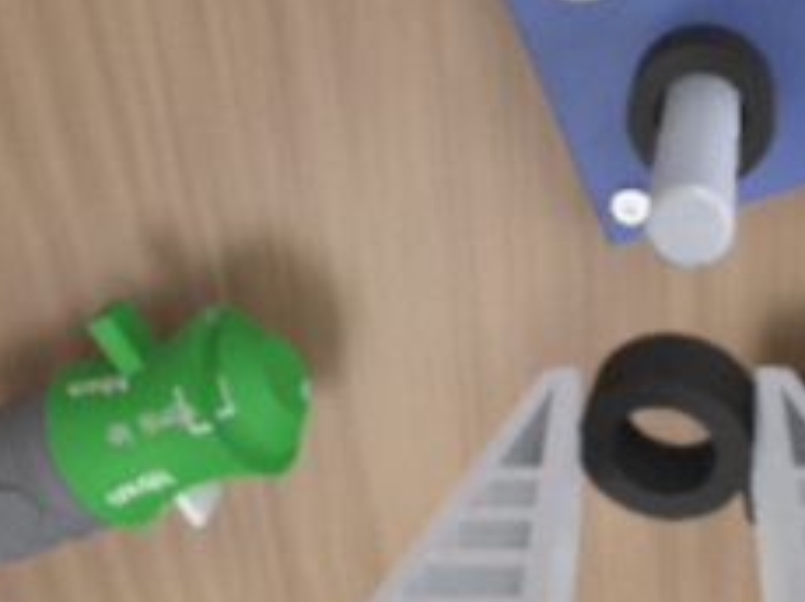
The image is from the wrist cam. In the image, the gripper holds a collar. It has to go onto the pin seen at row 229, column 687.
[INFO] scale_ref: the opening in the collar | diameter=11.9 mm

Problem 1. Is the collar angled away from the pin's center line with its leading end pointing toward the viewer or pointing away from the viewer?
Toward
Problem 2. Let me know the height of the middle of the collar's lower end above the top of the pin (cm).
0.4 cm
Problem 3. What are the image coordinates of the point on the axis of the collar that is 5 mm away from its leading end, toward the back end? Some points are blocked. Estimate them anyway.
(669, 428)
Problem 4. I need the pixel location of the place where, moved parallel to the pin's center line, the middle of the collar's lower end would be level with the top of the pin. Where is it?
(678, 385)
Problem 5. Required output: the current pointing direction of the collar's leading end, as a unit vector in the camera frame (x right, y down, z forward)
[0.16, -0.61, 0.77]
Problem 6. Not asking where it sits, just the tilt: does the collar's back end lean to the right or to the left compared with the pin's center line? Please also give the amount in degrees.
Left, 5 degrees
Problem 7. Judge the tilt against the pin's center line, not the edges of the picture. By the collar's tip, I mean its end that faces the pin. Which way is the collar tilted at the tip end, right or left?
Right
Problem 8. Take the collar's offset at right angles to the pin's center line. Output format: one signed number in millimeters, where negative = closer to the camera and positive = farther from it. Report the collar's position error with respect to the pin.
20
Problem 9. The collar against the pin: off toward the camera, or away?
away
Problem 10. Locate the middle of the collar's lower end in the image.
(676, 402)
